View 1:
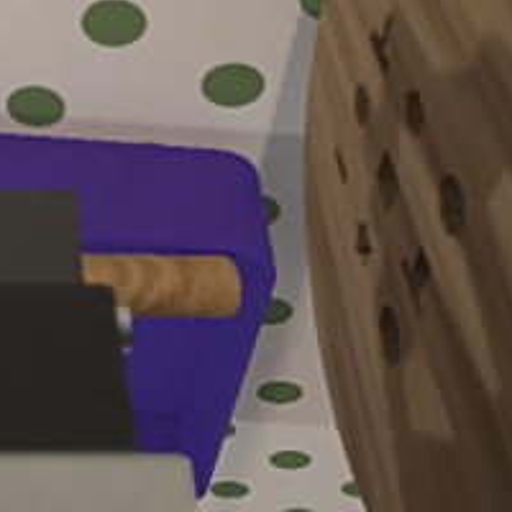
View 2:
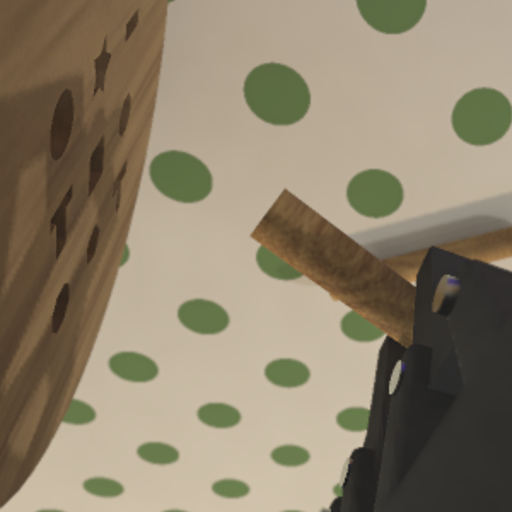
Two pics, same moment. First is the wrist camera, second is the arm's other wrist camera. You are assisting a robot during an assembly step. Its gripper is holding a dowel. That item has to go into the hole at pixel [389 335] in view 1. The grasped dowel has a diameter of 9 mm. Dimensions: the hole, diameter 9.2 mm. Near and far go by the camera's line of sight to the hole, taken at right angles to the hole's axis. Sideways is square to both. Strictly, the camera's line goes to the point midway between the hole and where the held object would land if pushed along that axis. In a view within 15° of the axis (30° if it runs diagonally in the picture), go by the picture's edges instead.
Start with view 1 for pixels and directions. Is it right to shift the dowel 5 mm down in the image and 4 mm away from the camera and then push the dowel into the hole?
Not yet. Swing the dowel's back end 4° up in the image and 21° away from the camera, pivoting on its leading end. Then make that move, and slide it straight in.
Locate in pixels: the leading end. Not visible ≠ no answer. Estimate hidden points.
(225, 286)
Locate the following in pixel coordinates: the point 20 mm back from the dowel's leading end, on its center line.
(113, 285)
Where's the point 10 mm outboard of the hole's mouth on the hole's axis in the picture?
(326, 330)
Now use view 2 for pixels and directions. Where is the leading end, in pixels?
(267, 212)
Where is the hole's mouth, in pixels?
(62, 125)
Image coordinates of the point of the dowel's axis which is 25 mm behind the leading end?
(399, 308)
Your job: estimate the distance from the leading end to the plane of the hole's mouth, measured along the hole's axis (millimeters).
27 mm
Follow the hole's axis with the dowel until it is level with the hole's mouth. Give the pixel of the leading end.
(68, 155)
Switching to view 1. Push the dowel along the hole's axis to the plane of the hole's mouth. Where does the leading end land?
(395, 300)
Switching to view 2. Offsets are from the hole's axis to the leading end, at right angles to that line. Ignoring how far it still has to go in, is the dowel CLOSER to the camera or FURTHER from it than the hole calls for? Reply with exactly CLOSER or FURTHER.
FURTHER
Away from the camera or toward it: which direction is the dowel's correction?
Toward the camera.
